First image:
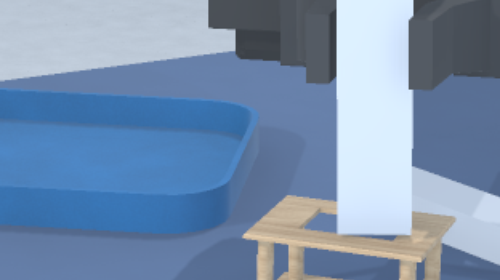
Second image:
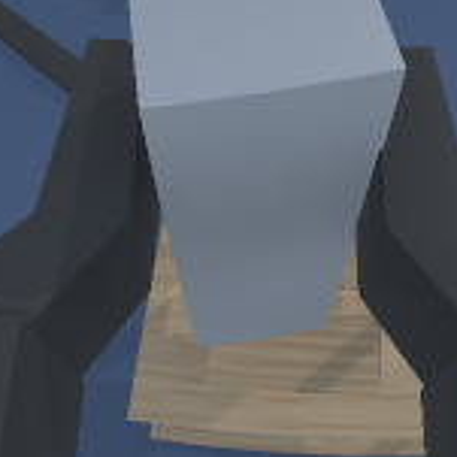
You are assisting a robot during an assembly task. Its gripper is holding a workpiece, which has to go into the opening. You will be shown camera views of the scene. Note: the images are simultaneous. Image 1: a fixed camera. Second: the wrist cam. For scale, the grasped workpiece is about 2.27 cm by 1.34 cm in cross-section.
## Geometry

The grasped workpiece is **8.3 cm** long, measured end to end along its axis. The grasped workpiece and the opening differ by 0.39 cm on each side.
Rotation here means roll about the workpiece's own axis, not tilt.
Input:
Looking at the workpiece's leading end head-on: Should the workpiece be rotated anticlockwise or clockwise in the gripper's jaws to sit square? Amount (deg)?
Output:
11.9° anticlockwise

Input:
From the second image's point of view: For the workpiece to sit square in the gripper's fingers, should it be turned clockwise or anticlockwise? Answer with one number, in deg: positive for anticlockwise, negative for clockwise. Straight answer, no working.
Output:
-11.9
